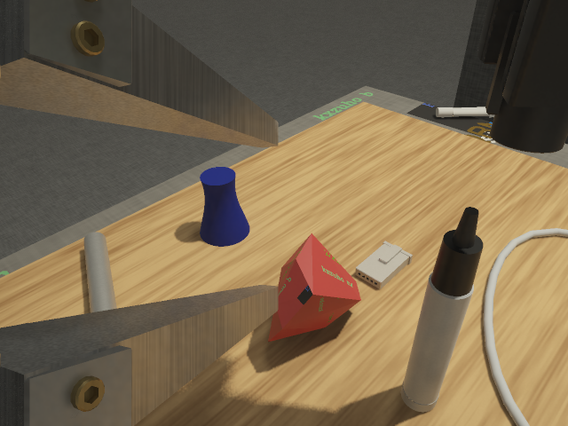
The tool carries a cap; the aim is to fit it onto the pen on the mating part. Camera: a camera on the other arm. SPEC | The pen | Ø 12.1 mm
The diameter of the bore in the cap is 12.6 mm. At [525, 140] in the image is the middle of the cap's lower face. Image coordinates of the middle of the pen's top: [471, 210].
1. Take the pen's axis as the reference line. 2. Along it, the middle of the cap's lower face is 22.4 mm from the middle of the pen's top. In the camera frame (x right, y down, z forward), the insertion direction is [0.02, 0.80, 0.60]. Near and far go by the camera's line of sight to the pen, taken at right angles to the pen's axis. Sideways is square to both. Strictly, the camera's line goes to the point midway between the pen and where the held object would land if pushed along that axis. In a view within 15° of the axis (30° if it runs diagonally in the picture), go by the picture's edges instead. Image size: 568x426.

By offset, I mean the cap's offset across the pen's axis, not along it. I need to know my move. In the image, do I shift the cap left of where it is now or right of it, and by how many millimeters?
Left of it, 6.9 mm
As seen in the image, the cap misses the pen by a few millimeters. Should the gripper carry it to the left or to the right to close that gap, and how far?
To the left, 6.9 mm
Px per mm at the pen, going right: 4.0
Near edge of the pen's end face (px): [470, 214]
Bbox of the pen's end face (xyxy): [464, 206, 479, 214]
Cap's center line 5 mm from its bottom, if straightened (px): [531, 120]
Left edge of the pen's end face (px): [464, 209]
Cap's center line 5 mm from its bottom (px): [531, 119]
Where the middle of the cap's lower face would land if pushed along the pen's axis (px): [499, 216]
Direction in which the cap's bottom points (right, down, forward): [-0.03, 0.85, 0.52]
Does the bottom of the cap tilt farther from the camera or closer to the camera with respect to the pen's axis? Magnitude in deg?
Closer, 6.4°
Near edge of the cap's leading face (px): [522, 151]
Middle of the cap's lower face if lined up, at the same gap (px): [493, 135]
